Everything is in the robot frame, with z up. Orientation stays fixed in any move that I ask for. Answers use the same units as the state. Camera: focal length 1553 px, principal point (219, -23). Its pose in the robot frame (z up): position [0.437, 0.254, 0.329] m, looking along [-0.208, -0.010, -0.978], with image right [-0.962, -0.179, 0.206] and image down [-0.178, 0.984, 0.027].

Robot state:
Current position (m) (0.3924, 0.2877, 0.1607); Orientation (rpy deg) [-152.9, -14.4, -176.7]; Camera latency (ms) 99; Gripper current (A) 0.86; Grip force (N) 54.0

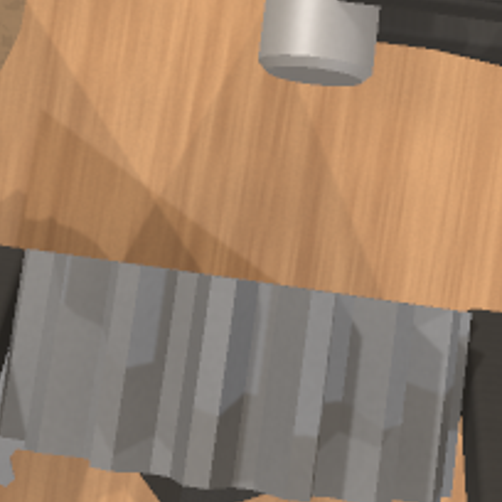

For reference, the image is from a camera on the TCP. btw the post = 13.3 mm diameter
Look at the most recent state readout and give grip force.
54.0 N
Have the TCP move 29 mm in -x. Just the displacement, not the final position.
(-0.0290, 0.0000, 0.0000)
